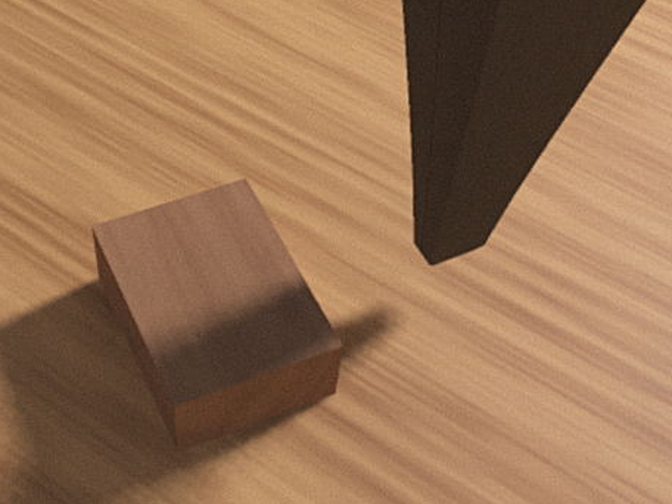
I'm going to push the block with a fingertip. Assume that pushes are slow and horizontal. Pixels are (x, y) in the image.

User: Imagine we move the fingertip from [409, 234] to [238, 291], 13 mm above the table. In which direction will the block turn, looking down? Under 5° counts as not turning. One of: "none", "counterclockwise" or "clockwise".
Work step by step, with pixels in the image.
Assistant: In the image, it goes mostly left.
The center of mass is at [213, 309]. Projected to the push's height, it's at [212, 299].
The push's line passes through the center of mass.
Pushing left, through the center of mass, slides it with almost no turn.
Answer: none
